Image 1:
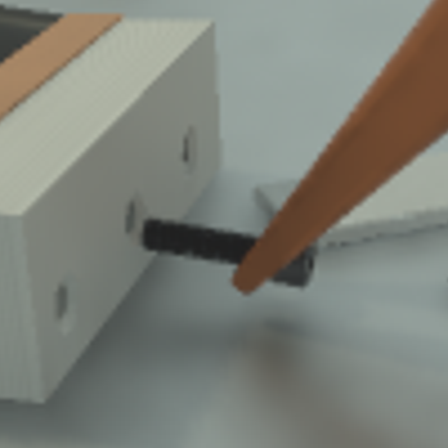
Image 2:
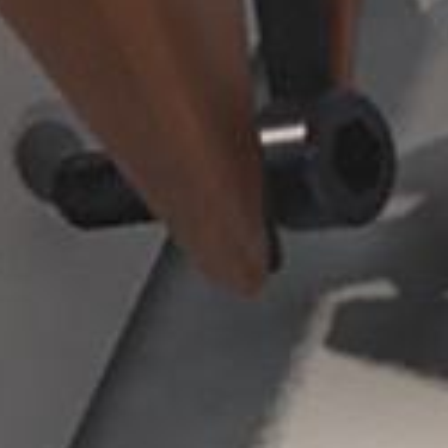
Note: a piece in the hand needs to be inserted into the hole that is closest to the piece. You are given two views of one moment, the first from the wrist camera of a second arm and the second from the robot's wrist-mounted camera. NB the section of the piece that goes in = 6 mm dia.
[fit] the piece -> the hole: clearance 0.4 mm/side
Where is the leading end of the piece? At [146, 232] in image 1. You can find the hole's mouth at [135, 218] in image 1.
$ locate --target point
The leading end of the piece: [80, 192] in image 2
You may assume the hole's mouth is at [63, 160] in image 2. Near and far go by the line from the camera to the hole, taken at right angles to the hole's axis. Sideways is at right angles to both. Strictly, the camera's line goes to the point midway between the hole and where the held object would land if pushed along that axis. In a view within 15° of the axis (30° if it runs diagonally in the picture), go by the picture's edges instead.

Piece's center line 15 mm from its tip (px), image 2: [212, 175]
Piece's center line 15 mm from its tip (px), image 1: [229, 247]
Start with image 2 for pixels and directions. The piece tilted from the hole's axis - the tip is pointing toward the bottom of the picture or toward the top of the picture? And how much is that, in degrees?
5° up
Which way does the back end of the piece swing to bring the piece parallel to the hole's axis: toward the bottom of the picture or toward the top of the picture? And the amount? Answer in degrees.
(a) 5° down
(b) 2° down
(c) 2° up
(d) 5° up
d
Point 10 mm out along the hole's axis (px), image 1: [190, 222]
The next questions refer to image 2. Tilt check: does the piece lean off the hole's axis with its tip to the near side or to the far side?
Near side
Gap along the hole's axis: 3 mm
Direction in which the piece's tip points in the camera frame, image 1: [-0.93, -0.18, 0.32]
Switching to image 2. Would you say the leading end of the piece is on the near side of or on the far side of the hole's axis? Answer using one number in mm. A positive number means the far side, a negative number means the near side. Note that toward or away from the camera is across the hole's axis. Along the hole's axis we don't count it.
-1
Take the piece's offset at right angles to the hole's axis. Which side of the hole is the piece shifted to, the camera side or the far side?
The camera side, 1 mm.
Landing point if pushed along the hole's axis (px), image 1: [130, 231]
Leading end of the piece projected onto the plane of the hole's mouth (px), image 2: [60, 198]
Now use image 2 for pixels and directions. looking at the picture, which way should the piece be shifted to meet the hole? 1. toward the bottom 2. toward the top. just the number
2
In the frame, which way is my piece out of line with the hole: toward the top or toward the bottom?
bottom
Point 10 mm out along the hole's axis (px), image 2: [137, 139]
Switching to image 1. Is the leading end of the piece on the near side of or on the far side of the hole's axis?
Near side
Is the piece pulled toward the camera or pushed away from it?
pulled
